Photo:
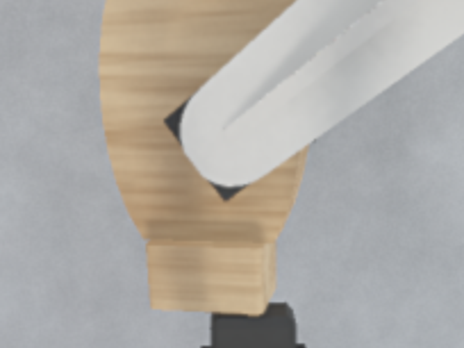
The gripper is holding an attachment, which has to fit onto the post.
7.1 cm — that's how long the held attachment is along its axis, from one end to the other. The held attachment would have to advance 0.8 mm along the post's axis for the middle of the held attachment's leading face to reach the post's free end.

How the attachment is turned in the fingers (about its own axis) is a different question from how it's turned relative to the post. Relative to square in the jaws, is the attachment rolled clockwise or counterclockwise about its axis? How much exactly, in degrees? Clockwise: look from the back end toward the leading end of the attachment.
12° clockwise
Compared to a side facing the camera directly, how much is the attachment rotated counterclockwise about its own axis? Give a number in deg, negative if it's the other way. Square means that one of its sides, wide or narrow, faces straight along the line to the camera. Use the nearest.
-14
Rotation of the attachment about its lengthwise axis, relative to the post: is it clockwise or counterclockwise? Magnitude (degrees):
12° clockwise
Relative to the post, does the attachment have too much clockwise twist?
Yes.
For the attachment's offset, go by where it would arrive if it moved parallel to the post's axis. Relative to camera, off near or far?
Far
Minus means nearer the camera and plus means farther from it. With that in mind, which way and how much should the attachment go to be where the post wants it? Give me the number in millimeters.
-7 mm
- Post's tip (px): (252, 309)
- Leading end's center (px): (215, 297)
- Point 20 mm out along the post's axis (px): (251, 219)
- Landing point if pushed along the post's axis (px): (215, 301)
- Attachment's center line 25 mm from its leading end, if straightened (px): (211, 187)
